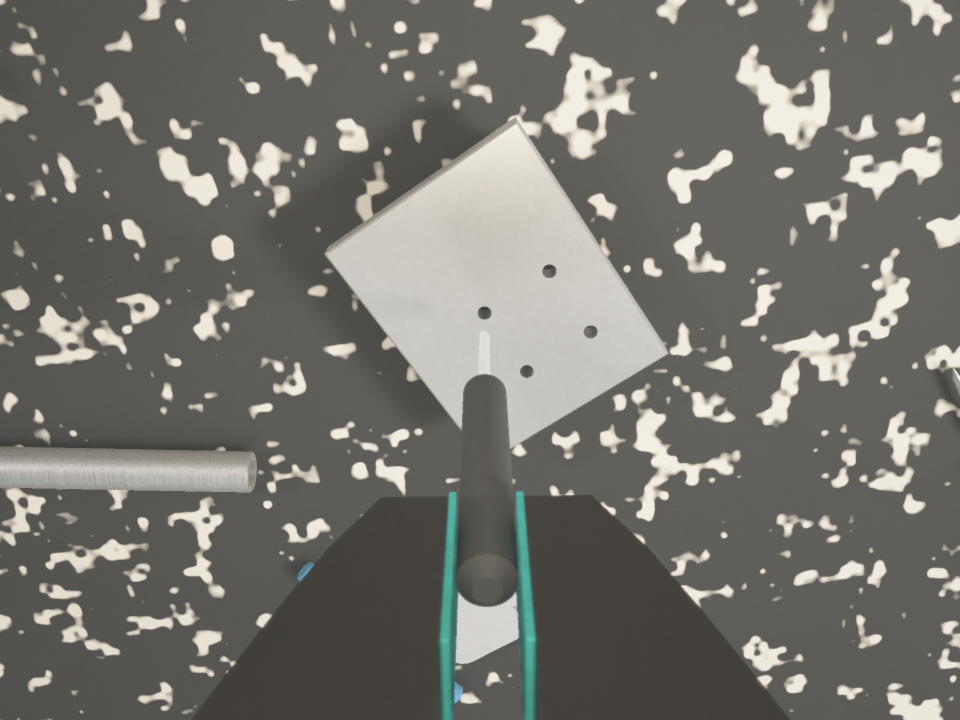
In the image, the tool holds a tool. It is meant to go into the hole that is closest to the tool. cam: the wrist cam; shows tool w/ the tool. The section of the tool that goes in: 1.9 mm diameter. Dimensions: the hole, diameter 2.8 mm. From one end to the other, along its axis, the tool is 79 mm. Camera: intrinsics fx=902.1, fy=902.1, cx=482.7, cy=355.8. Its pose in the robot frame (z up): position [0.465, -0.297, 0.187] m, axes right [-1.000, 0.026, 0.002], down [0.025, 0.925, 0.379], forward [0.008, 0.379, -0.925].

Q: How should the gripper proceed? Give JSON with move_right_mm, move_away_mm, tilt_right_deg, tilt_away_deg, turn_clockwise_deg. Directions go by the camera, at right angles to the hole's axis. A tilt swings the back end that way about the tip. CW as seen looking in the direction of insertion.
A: {"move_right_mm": 0.2, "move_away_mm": 0.4, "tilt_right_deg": 0, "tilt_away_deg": 0, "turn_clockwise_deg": 0}

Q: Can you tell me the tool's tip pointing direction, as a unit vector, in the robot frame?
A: [0.00, 0.01, -1.00]

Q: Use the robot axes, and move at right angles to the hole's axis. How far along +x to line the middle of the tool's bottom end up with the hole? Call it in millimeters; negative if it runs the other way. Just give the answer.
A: -0.1

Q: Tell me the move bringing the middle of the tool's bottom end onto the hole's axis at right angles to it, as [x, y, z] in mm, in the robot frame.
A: [-0.1, 0.4, 0.0]

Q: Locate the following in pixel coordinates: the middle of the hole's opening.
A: (484, 313)

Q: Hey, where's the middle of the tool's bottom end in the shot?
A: (483, 330)

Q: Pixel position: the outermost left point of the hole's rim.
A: (477, 313)

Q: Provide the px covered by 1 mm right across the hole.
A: 5.1

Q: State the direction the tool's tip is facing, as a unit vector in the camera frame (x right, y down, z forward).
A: [0.00, -0.37, 0.93]

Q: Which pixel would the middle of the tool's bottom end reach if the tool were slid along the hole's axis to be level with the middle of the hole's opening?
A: (483, 311)
